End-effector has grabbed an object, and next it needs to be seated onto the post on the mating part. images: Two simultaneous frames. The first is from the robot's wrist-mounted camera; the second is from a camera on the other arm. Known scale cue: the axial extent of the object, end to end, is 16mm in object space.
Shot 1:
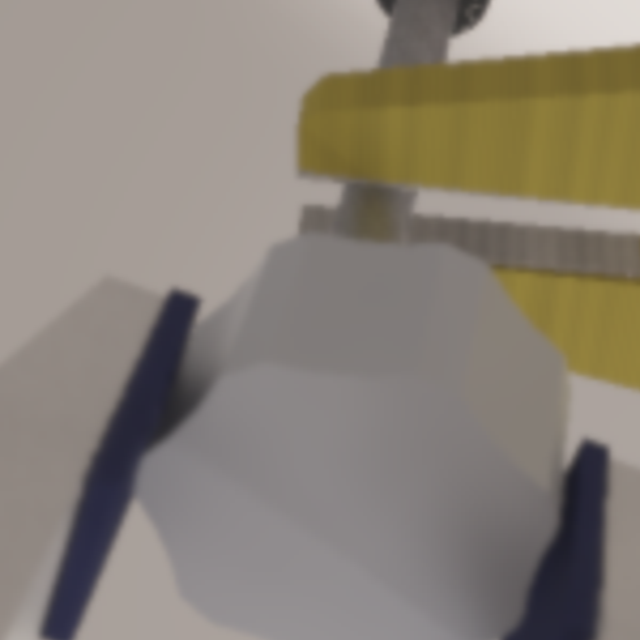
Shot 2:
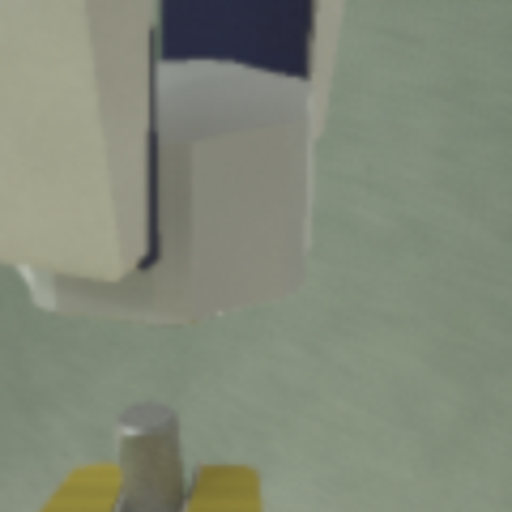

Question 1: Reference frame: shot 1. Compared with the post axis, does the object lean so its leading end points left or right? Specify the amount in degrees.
right, 1°
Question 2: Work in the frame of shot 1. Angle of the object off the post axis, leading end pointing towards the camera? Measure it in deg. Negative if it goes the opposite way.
-3
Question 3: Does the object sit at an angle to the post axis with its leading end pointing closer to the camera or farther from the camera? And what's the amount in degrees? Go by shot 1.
farther, 3°
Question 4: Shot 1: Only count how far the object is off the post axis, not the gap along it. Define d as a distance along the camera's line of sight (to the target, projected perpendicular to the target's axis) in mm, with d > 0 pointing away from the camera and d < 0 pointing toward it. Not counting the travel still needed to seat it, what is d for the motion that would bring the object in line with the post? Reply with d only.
5.4
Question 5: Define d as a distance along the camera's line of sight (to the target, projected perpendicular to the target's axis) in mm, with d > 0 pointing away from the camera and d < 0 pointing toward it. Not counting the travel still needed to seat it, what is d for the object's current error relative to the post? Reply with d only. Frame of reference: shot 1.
-5.4
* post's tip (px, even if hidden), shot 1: [357, 283]
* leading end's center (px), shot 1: [383, 388]
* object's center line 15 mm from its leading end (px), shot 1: [350, 519]
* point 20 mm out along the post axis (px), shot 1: [319, 438]
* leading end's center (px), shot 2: [164, 263]
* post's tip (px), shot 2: [145, 415]
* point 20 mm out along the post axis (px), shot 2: [125, 234]
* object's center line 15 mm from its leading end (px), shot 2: [161, 107]
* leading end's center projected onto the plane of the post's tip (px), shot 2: [181, 438]
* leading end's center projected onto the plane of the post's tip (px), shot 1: [413, 244]
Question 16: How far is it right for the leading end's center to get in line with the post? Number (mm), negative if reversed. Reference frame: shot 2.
-3.4
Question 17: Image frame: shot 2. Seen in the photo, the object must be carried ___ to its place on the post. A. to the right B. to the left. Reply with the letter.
B
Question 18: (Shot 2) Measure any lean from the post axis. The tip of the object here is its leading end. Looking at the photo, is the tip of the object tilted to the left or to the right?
To the left.
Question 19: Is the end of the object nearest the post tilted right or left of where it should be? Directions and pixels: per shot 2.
left
